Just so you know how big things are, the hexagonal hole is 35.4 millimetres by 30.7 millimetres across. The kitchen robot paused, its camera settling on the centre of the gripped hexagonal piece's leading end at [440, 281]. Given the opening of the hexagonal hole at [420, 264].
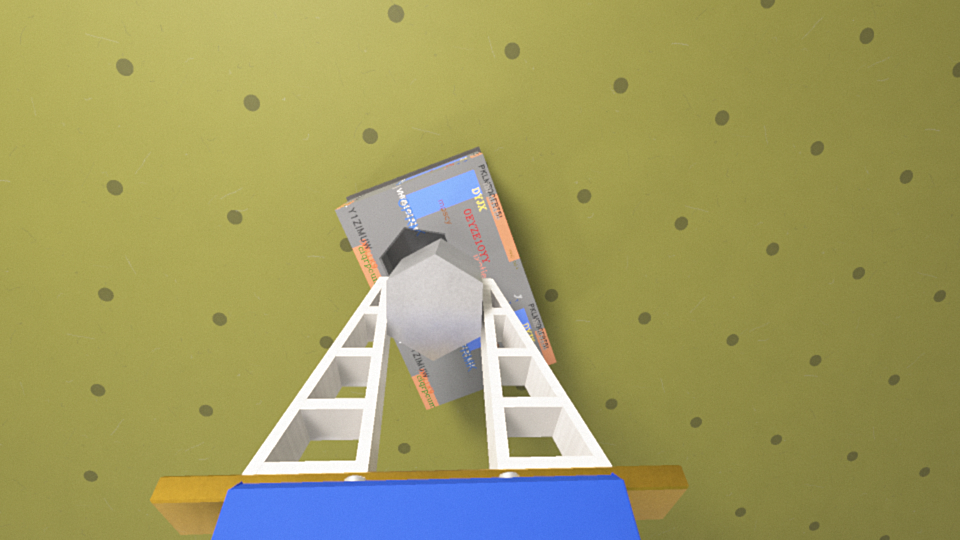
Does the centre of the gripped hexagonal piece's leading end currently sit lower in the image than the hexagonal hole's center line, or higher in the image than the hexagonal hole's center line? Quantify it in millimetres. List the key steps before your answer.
Leading end at [440, 281], hexagonal hole at [420, 264]
Gap along the axis ≈ 28.9 mm
Pushed straight in, it lands at [440, 263]
Its miss has a component of 0.9 px up in the image
Scale that way ≈ 2.12 px/mm
Offset = 0.9 / 2.12 = 0.4 mm
=> higher, 0.4 mm
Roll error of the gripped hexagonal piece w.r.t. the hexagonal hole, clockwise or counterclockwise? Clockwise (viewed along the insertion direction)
clockwise
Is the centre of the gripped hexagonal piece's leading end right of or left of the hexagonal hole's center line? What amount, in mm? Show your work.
Leading end at [440, 281], hexagonal hole at [420, 264]
Gap along the axis ≈ 28.9 mm
Pushed straight in, it lands at [440, 263]
Its miss has a component of 20.5 px right
Scale that way ≈ 2.2 px/mm
Offset = 20.5 / 2.2 = 9.3 mm
=> right, 9.3 mm
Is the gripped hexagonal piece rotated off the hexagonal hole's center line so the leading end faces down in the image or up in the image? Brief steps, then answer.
Leading end at [440, 281]
30 mm back along its center line: [435, 301]
If it were straight, that would be at [439, 307]
The difference has a component of 6.9 px up in the image
At about 2.8 px/mm, that's 6.9 / 2.8 = 2.5 mm
Its tail end leans asin(2.5 / 30) = 5° that way, so its leading end points down in the image
=> down
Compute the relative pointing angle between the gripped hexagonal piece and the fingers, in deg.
31°
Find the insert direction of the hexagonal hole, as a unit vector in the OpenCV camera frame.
[-0.07, -0.27, 0.96]
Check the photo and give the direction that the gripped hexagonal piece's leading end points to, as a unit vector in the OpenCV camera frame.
[-0.04, -0.19, 0.98]
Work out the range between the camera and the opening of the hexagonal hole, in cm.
21.7 cm
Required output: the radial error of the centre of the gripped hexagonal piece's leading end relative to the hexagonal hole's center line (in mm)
9.3 mm
